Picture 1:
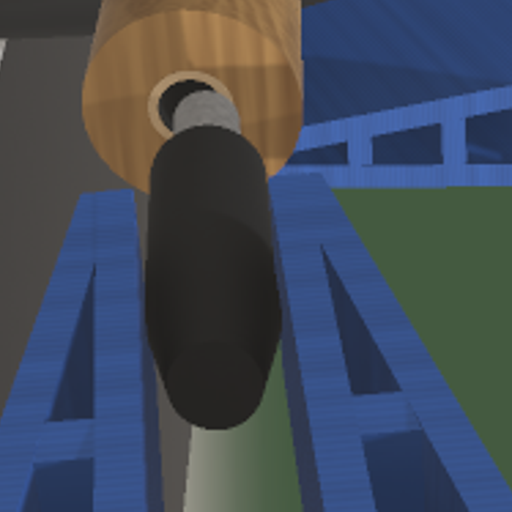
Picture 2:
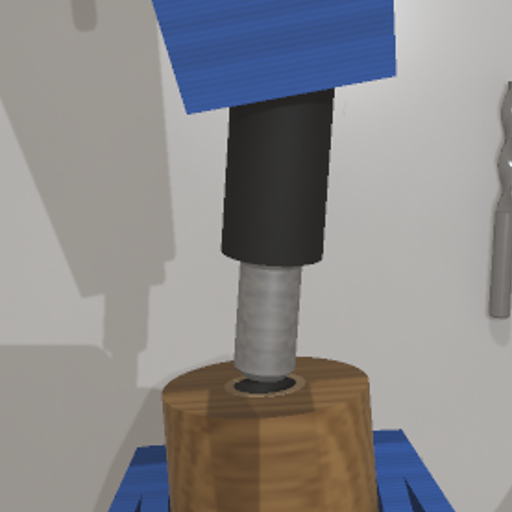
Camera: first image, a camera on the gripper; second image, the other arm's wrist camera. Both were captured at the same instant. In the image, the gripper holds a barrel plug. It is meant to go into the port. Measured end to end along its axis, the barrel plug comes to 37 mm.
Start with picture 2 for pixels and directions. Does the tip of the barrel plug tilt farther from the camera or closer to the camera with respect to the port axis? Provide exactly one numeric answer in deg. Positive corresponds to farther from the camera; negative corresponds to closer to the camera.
4
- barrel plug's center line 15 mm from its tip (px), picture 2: (274, 209)
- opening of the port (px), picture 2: (264, 384)

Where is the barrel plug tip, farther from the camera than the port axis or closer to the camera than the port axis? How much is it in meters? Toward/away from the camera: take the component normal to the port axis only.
0.001 m closer

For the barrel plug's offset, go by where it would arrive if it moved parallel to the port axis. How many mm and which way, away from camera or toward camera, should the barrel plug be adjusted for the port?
1 mm away from the camera.

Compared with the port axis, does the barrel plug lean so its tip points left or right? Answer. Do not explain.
left
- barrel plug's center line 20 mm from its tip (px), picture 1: (210, 240)
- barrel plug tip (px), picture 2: (263, 374)
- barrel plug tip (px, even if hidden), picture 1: (206, 117)
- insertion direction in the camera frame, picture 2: [0.08, 1.00, 0.02]
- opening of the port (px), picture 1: (191, 109)
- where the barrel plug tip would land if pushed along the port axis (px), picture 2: (264, 388)
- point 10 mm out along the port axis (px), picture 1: (184, 180)
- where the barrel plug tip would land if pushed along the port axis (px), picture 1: (207, 108)

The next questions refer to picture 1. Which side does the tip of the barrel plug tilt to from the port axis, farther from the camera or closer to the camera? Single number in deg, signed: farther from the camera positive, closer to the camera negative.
8

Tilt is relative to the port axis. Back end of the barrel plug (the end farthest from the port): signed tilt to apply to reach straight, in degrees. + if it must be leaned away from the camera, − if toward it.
8°

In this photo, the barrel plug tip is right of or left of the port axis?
right

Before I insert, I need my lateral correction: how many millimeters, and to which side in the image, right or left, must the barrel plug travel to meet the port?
1 mm, left
